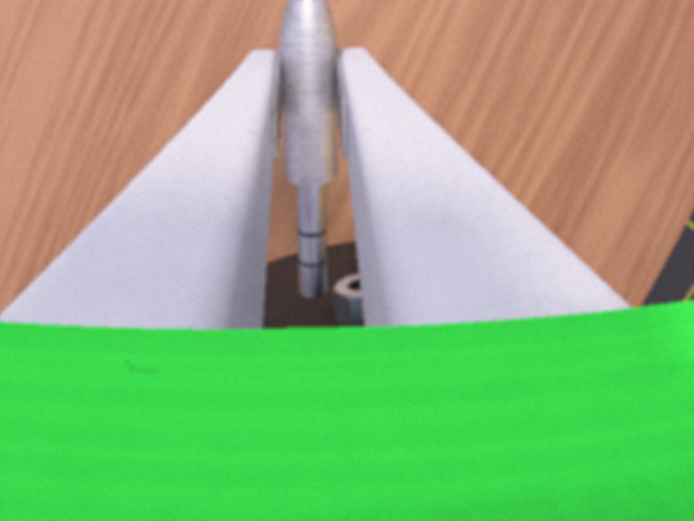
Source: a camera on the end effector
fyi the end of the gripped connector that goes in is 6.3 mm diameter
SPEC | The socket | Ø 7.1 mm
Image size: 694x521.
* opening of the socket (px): (362, 284)
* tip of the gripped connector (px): (313, 293)
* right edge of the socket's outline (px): (377, 282)
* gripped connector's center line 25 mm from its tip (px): (311, 195)
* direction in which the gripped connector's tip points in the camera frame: [0.02, 0.95, 0.30]
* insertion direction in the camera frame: [0.14, 0.98, 0.13]
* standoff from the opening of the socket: 2 mm
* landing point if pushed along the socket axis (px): (313, 299)

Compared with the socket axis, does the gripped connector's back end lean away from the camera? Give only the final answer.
no

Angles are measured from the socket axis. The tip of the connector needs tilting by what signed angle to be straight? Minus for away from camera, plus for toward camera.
+10°

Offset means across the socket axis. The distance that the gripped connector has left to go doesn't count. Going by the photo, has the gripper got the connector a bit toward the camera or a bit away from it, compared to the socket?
A bit toward the camera, 5 mm.

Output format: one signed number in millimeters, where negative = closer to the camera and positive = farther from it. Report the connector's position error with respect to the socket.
-5
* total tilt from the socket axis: 12 deg
